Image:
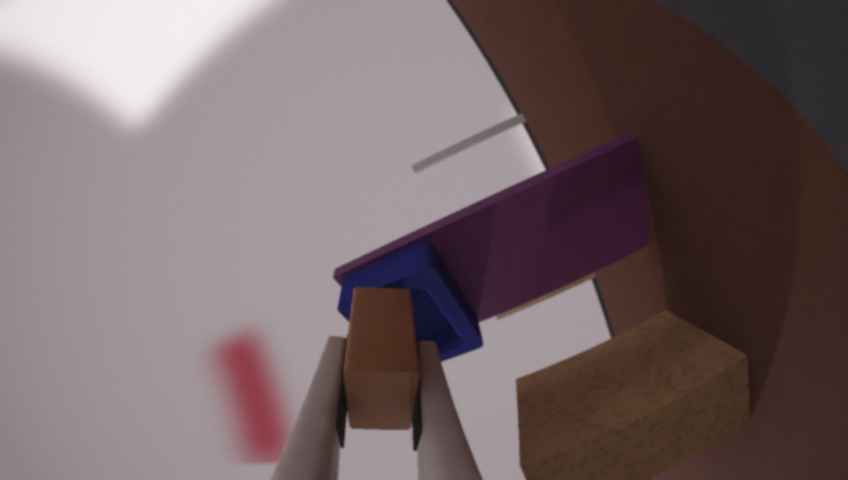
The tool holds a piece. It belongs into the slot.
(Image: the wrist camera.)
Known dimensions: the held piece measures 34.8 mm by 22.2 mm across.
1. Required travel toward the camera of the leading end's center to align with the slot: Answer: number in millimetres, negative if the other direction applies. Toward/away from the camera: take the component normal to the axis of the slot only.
-11
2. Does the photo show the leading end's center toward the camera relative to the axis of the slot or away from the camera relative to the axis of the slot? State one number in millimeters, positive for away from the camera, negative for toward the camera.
-11
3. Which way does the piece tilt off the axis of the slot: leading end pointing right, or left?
left
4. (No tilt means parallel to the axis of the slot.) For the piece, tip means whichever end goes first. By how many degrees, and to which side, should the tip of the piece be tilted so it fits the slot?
1.9° to the right
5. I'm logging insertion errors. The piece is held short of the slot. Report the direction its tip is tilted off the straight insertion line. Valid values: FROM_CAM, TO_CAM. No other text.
FROM_CAM
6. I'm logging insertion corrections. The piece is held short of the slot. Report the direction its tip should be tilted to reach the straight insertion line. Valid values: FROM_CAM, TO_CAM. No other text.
TO_CAM
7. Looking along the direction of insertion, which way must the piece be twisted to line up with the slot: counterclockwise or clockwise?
counterclockwise
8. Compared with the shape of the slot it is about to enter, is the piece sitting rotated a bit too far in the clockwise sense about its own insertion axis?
Yes
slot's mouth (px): (415, 329)
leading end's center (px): (381, 321)
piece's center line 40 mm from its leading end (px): (380, 401)
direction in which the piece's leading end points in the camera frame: [-0.08, -0.47, 0.88]
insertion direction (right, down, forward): [-0.05, -0.57, 0.82]
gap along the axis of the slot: 5 mm
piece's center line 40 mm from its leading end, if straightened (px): (377, 407)
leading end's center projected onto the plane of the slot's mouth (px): (381, 313)
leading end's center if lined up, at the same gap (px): (415, 337)
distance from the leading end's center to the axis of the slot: 18 mm
